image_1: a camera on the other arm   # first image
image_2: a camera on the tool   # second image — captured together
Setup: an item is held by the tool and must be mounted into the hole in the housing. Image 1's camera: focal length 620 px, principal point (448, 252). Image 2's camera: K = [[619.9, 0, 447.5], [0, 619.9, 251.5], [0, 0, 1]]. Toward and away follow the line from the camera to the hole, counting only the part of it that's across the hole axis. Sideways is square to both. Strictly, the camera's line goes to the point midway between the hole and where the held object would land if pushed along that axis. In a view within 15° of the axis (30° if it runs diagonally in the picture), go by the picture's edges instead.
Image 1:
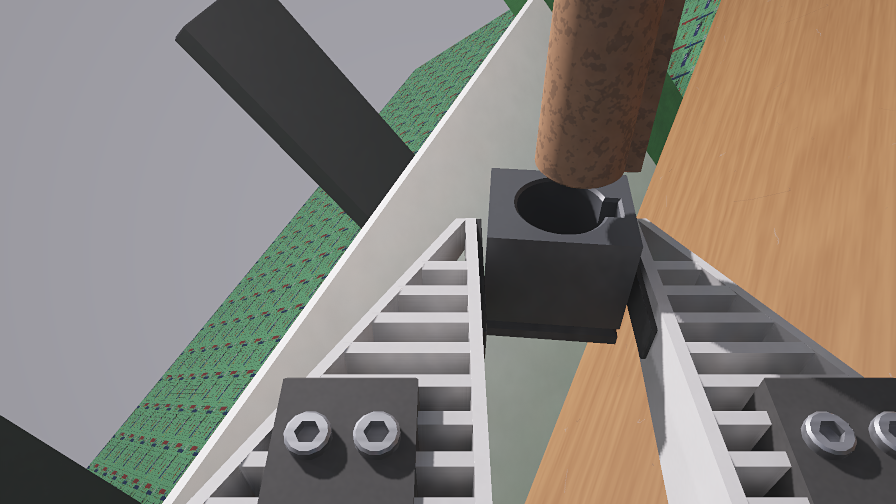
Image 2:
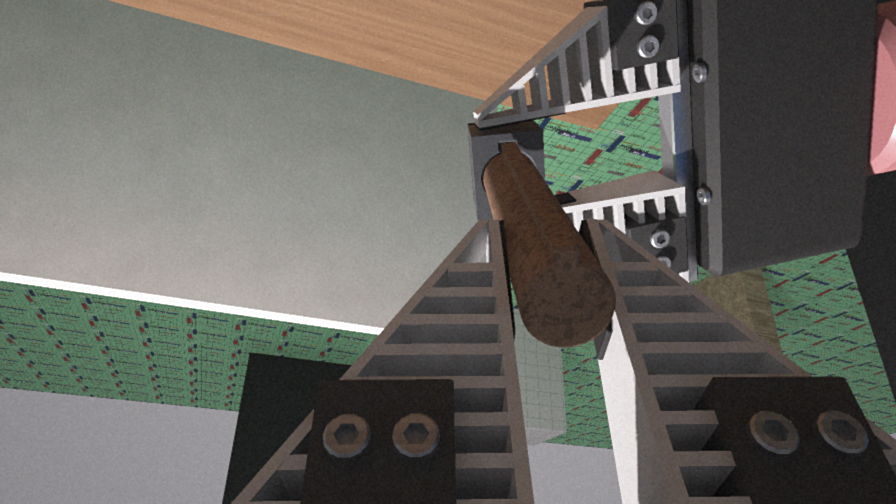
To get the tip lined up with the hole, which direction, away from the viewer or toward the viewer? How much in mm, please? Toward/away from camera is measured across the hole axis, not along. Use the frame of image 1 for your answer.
1 mm toward

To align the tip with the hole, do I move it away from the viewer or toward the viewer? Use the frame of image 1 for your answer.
toward

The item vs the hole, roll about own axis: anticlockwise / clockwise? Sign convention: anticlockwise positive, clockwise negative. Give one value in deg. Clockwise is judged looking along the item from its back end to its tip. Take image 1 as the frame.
0

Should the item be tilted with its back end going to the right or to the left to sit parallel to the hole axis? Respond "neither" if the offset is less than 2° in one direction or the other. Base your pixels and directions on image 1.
neither

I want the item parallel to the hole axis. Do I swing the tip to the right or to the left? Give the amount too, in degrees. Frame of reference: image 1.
0°

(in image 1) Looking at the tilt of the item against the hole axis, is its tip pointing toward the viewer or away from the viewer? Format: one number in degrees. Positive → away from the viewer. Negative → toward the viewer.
0

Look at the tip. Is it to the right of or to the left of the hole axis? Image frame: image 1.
right

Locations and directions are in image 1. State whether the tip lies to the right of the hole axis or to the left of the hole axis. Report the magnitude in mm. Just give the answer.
2 mm right
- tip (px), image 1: (578, 165)
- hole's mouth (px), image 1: (561, 204)
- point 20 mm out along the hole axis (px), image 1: (580, 89)
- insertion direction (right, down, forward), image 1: [-0.01, 0.75, 0.66]
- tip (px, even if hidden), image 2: (510, 177)
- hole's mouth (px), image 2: (509, 177)
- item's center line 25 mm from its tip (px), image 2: (522, 205)
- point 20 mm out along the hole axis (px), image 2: (518, 197)
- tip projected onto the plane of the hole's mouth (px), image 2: (507, 170)
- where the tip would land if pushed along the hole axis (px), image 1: (572, 202)
